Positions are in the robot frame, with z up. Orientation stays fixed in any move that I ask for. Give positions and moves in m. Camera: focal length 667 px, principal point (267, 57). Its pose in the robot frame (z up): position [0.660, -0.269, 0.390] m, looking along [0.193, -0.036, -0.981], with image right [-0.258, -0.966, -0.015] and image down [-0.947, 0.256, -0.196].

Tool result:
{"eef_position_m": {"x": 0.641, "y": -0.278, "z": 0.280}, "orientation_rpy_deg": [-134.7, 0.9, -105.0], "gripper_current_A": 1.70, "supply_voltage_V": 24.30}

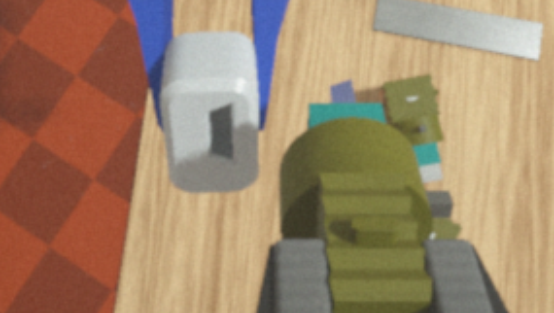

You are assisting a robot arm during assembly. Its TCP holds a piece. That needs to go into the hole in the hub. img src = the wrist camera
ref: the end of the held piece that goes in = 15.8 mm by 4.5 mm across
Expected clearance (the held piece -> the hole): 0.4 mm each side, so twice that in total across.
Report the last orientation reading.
[-134.7, 0.9, -105.0]
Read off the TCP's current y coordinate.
-0.278 m
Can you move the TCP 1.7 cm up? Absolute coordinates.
{"x": 0.641, "y": -0.278, "z": 0.297}
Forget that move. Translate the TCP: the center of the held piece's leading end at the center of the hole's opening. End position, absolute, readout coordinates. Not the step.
{"x": 0.642, "y": -0.251, "z": 0.273}
